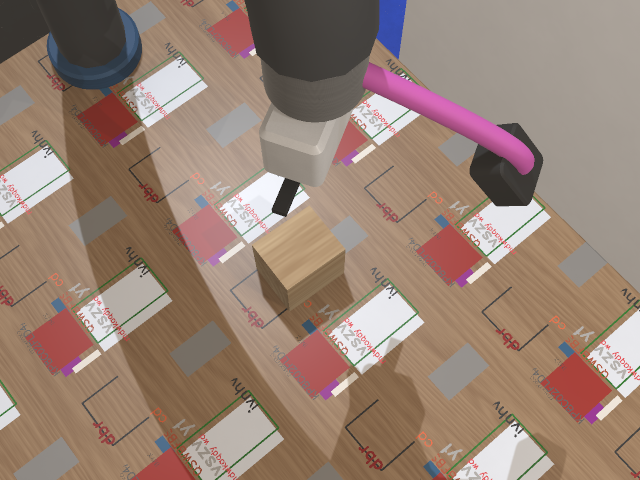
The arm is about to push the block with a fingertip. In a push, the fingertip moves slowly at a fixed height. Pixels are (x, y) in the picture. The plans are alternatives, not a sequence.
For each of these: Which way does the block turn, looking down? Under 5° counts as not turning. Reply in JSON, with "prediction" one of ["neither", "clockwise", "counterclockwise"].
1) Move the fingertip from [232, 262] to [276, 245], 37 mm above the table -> {"prediction": "clockwise"}
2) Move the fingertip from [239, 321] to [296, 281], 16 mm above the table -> {"prediction": "counterclockwise"}
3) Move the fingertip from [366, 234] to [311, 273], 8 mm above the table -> {"prediction": "clockwise"}
